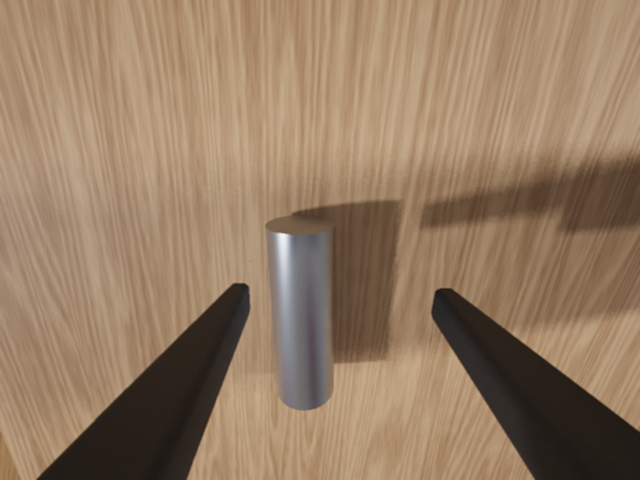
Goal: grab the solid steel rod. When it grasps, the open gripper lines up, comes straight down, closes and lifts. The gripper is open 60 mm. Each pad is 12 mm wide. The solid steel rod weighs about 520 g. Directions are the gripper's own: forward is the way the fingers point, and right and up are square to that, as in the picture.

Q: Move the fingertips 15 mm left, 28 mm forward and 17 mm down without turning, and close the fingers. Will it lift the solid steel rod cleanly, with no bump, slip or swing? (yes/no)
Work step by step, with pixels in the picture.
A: Open fingertips: (230, 298) and (367, 301)
Their height above the table: 26 mm
Way in: clear.
The fingers overlap it by 5 mm from their tips.
They meet a corner or a slope.
That's too steep for friction to hold.
Answer: no

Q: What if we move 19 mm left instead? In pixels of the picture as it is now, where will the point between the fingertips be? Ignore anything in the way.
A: (282, 298)

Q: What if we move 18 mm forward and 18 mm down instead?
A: (335, 315)
